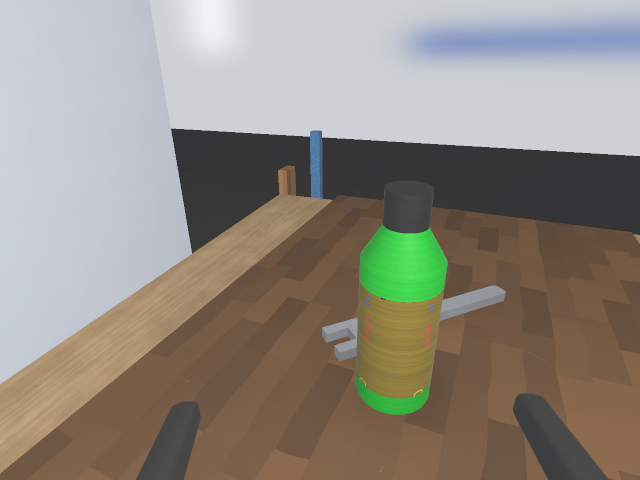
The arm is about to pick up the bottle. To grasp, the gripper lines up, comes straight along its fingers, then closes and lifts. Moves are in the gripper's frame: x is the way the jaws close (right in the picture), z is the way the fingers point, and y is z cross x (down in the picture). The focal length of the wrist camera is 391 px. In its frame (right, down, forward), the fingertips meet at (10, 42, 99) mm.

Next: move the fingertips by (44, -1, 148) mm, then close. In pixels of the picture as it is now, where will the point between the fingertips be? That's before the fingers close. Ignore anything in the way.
(404, 203)

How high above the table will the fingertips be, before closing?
140 mm

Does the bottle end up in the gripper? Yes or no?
Yes
